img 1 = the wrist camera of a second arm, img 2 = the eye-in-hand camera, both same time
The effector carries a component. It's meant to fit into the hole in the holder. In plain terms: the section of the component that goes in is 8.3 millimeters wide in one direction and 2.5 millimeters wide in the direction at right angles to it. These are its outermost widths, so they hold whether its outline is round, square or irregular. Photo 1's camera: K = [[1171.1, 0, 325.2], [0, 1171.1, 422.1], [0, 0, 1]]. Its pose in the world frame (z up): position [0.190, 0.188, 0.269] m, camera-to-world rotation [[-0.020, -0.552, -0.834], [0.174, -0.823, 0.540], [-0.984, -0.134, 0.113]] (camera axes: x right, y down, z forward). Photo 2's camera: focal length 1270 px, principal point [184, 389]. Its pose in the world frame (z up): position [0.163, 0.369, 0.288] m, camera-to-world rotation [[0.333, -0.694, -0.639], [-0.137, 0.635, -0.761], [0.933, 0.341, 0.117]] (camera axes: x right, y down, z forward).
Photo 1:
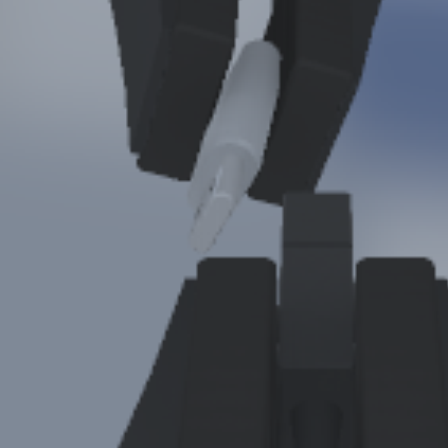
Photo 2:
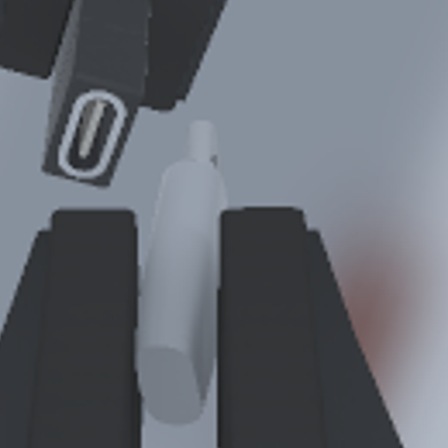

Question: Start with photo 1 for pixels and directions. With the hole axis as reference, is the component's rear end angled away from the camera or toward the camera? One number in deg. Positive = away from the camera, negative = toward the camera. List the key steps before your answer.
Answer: Tip at [211, 224]
20 mm back along its center line: [240, 114]
If it were straight, that would be at [222, 112]
The difference has a component of 0.4 px away from the camera
At about 7.74 px/mm, that's 0.4 / 7.74 = 0.1 mm
Its rear end leans asin(0.1 / 20) = 0° that way
Answer: 0
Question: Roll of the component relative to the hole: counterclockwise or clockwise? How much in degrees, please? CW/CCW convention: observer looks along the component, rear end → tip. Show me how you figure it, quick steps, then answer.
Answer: Across its tip, its midline runs from [199, 219] to [222, 230]
Matched to the hole, that would run from [198, 223] to [223, 225]
So it's rolled about 28° counterclockwise
Answer: counterclockwise, 28°
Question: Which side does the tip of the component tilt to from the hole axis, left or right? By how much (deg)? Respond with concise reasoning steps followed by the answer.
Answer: Tip at [211, 224]
20 mm back along its center line: [240, 114]
If it were straight, that would be at [222, 112]
The difference has a component of 18.3 px right
At about 9.0 px/mm, that's 18.3 / 9.0 = 2.0 mm
Its rear end leans asin(2.0 / 20) = 6° that way, so its tip points left
Answer: left, 6°
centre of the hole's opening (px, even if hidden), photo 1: [317, 240]
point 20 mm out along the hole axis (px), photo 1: [318, 127]
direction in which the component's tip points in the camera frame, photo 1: [-0.10, 0.73, -0.68]
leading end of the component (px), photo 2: [207, 154]
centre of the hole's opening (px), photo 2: [91, 135]
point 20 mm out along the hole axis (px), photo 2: [75, 296]
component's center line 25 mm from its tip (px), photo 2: [173, 355]
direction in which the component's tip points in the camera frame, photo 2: [0.12, -0.76, 0.64]
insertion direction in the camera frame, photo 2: [0.02, -0.78, 0.62]
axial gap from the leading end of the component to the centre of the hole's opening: 0.4 mm
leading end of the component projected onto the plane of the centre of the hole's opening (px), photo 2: [207, 151]
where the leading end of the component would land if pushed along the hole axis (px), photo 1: [210, 226]
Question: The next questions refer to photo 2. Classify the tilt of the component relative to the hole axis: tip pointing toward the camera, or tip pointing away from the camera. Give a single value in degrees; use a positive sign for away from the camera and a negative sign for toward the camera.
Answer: +1
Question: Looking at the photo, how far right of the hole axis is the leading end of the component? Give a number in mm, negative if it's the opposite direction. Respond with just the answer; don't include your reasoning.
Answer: +10.8
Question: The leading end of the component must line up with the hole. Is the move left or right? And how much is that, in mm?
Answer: left, 10.8 mm
